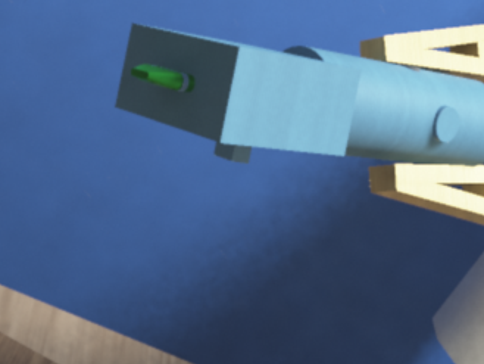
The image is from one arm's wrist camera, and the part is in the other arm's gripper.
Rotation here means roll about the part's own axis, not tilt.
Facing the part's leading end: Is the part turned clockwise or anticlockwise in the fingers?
Clockwise
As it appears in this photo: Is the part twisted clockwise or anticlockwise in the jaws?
Clockwise
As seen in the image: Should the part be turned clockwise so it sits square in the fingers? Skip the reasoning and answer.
No
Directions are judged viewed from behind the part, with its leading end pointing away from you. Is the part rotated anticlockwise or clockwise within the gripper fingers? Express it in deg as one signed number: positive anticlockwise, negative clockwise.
18
